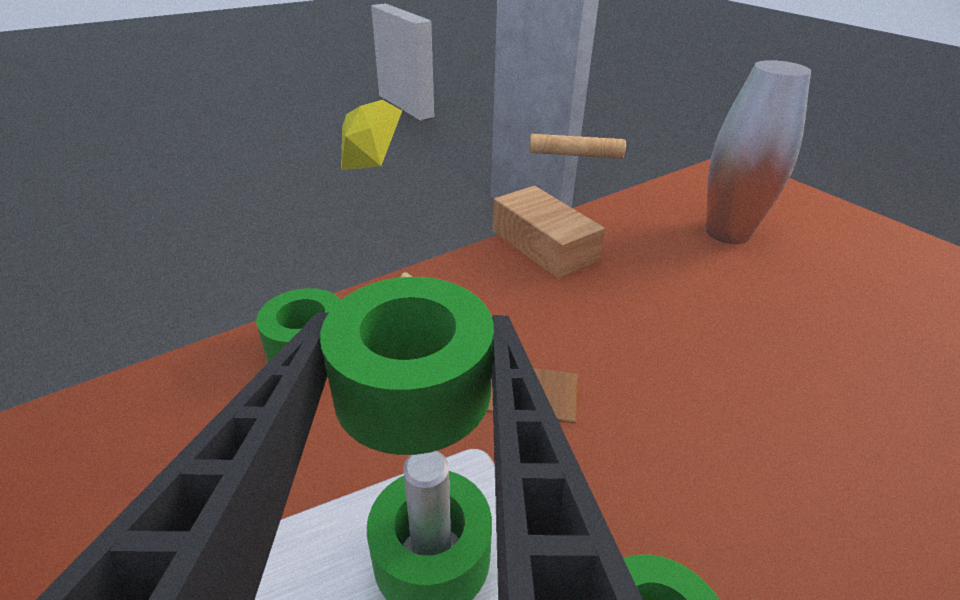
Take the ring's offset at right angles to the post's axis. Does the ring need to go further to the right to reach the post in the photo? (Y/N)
Y

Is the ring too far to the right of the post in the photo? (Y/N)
N

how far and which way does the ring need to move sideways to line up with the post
1.9 mm right

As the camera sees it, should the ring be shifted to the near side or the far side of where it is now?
the near side

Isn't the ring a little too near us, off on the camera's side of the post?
No

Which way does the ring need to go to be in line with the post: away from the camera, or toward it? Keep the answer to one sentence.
It needs to go toward the camera.
